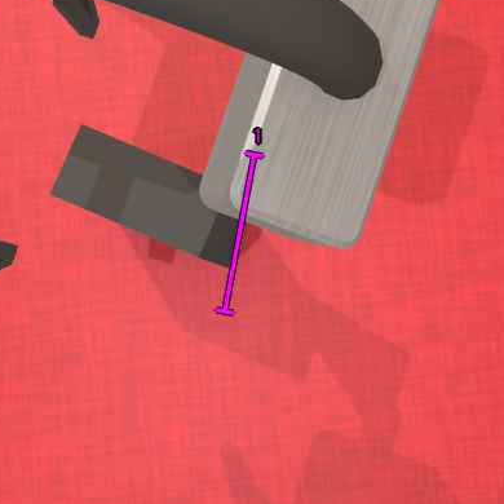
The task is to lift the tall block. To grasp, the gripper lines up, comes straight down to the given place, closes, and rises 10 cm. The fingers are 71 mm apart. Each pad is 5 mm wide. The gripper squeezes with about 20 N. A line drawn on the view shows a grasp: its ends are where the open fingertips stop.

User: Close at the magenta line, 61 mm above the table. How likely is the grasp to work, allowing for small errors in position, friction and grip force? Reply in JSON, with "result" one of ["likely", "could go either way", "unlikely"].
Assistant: {"result": "unlikely"}
